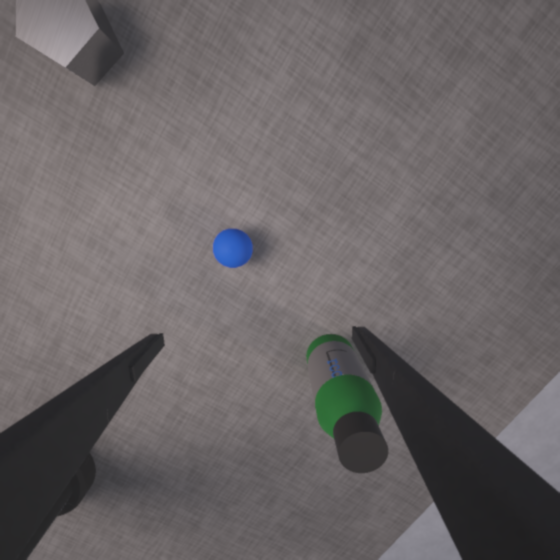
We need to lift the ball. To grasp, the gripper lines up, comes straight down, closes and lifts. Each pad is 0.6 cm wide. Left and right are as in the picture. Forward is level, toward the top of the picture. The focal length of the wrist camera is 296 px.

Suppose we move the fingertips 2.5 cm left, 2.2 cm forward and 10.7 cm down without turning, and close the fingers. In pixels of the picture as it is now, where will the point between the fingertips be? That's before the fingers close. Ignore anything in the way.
(233, 245)

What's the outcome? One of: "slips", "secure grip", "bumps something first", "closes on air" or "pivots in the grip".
slips

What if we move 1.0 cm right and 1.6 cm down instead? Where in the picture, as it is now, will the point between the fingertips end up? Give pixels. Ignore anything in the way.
(281, 320)

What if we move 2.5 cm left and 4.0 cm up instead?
(158, 398)
